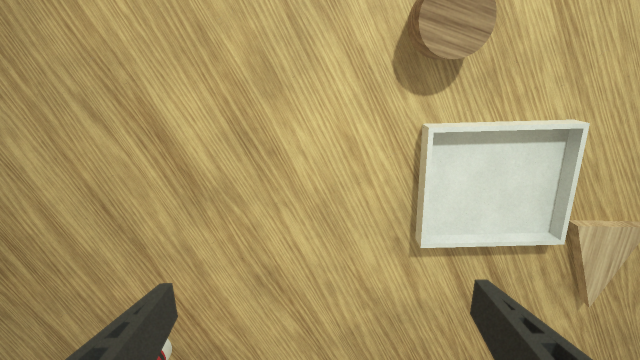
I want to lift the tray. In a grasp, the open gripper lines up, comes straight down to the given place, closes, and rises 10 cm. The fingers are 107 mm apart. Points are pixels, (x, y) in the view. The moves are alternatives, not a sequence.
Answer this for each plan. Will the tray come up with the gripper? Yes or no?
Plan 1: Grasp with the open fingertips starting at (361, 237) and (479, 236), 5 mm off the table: No
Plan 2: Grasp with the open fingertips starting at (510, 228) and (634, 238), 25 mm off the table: No
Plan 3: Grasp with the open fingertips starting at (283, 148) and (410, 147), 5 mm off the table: No
